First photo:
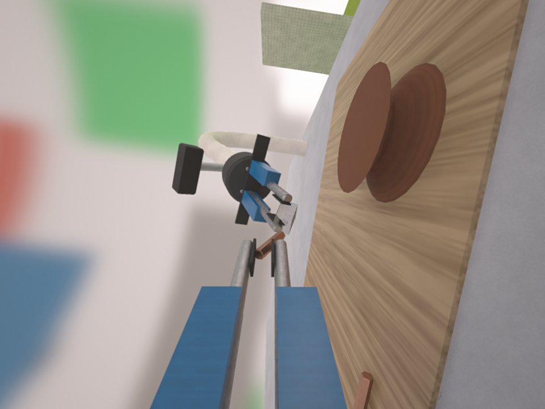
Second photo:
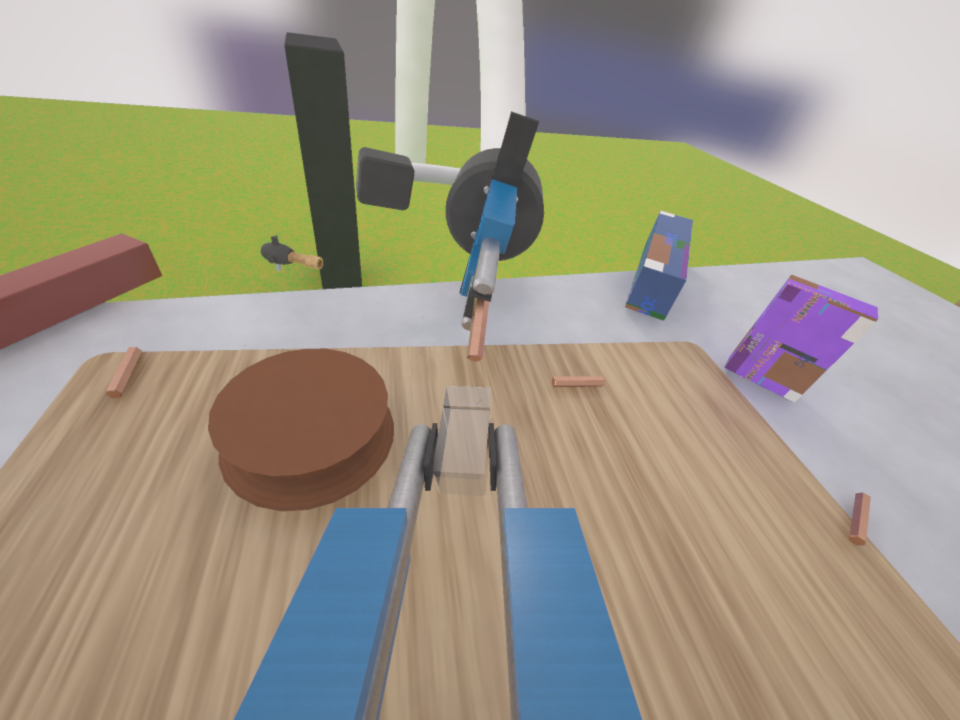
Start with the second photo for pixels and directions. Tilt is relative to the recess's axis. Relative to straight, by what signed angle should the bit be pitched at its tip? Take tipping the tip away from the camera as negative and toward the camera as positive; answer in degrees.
+17°
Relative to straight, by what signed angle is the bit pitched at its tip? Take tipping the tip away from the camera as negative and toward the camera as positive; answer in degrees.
-17°
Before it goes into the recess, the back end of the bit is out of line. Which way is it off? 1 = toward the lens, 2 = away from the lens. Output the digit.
1
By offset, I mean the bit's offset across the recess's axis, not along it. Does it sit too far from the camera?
Yes.
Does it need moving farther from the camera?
No.
